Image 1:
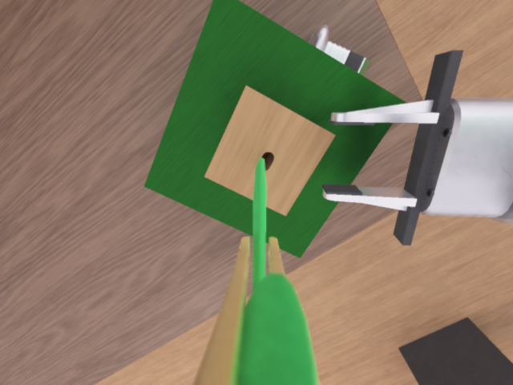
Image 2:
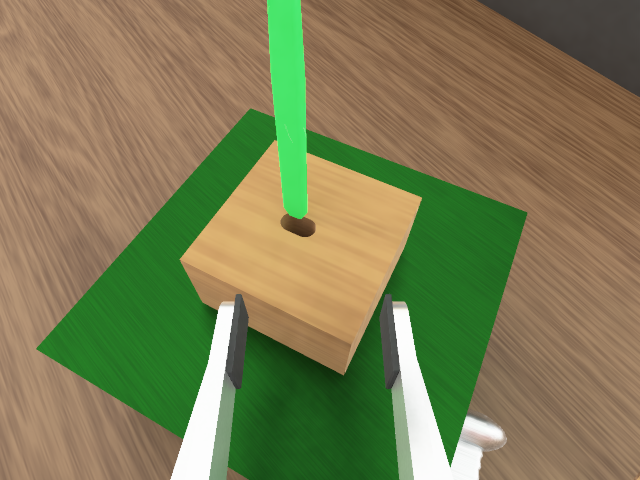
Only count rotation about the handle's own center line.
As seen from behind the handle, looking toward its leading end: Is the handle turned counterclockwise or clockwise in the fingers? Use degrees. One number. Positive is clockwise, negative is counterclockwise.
24
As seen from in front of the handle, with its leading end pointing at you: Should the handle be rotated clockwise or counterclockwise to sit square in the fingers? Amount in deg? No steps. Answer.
clockwise, 24°
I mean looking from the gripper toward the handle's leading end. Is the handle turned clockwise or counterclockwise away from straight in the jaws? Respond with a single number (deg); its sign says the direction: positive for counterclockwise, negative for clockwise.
-24
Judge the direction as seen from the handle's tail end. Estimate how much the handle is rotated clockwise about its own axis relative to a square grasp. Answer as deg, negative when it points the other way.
24
